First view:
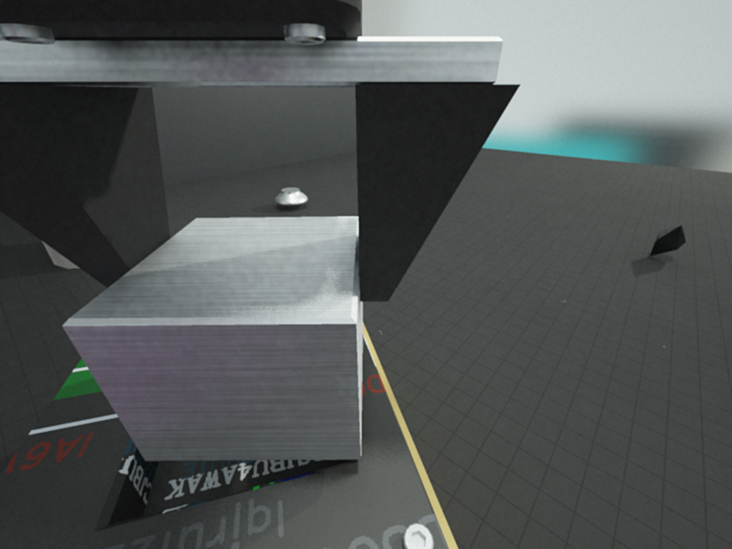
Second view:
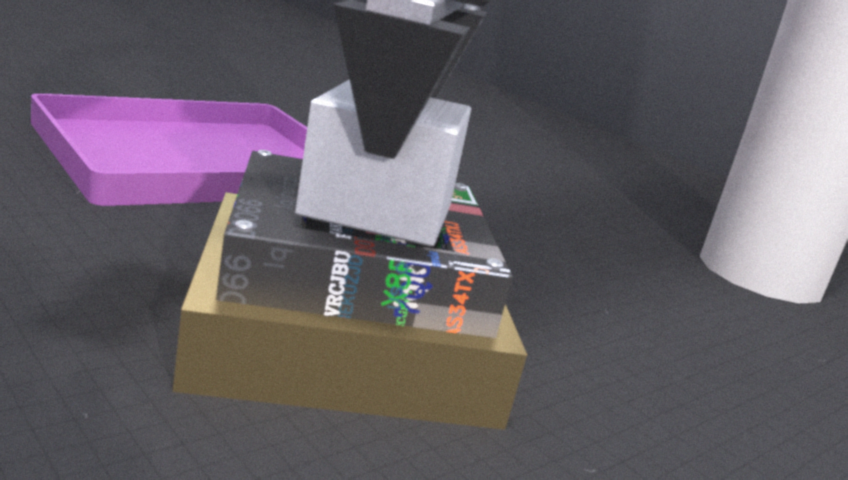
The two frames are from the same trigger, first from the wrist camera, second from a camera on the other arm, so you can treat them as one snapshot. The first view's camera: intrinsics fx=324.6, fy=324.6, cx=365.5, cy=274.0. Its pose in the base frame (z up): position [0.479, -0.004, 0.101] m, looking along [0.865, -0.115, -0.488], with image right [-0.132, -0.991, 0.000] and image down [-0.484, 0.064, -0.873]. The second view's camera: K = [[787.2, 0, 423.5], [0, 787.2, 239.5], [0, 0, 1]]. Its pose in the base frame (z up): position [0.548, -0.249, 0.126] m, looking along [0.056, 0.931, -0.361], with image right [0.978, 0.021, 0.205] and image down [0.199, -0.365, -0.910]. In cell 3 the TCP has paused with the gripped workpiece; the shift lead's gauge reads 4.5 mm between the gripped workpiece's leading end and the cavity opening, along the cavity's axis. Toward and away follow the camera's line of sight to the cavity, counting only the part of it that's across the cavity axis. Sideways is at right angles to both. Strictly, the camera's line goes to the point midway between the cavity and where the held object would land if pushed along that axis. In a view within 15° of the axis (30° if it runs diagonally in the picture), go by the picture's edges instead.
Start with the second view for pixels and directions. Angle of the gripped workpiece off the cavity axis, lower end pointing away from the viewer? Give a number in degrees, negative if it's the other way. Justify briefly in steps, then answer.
If it were straight, the gripped workpiece would be seen about 70° from end-on
It's seen about 71° from end-on
Its upper end leans 71 - 70 = 1° away from the viewer, so its lower end points toward the viewer
Answer: -1

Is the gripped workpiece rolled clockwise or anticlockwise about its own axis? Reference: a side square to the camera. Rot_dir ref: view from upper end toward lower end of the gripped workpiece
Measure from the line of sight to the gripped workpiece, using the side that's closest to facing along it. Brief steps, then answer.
Across its lower end, its midline runs from (317, 196) to (440, 224)
Square to the camera, that would run from (315, 199) to (440, 221)
So it's rolled about 8° clockwise
Answer: Clockwise

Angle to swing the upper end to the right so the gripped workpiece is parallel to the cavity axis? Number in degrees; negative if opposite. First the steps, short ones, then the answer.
Lower end at (378, 210)
10 mm back along its center line: (383, 183)
If it were straight, that would be at (383, 183)
The difference has a component of 0.5 px to the left
At about 2.9 px/mm, that's 0.5 / 2.9 = 0.2 mm
Its upper end leans asin(0.2 / 10) = 1° that way, so its lower end points to the right
Answer: +1

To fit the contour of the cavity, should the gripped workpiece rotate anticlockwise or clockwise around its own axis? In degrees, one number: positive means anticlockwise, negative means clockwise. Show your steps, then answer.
Across its lower end, its midline runs from (317, 196) to (440, 224)
Matched to the cavity, that would run from (314, 201) to (440, 219)
So it's rolled about 15° clockwise
Answer: +15

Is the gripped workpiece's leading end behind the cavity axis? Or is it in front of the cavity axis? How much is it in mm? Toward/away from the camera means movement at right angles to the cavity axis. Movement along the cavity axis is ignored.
9.8 mm in front

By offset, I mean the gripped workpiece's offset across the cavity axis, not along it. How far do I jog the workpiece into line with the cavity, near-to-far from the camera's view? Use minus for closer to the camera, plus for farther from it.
+9.8 mm

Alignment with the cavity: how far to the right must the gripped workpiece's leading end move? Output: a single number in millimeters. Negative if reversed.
-0.8
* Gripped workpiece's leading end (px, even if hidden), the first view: (278, 378)
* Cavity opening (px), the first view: (244, 396)
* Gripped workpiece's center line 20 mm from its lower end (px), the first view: (266, 321)
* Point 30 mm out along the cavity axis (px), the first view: (220, 307)
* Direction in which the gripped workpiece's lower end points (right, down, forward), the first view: [0.01, 0.86, 0.50]
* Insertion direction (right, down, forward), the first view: [0.00, 0.87, 0.49]
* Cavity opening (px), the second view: (375, 212)
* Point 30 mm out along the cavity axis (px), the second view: (391, 133)
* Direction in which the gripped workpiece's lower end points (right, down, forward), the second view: [-0.19, 0.92, 0.35]
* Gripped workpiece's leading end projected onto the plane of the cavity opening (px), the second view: (375, 222)
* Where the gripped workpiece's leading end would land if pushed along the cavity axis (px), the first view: (280, 389)
